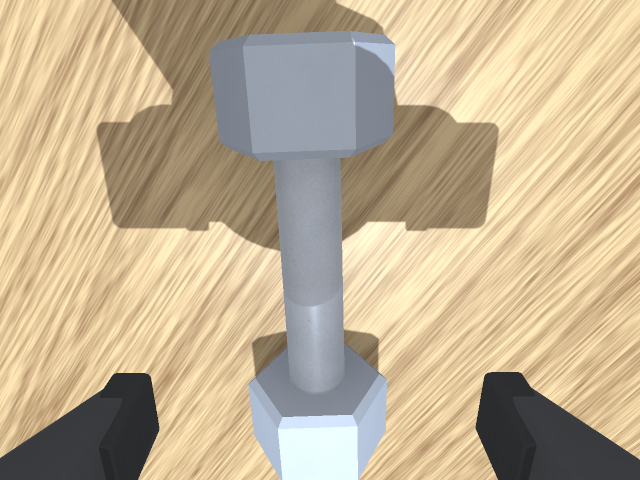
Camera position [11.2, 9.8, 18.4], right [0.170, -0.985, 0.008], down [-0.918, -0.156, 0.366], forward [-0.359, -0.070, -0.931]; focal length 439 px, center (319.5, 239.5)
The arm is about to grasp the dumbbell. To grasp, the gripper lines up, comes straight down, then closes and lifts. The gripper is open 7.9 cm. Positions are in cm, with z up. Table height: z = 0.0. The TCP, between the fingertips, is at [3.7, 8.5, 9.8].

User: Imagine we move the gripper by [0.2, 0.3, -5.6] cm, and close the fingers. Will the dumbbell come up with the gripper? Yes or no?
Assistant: No

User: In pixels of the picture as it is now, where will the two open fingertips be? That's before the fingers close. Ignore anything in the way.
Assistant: [199, 285] and [418, 285]
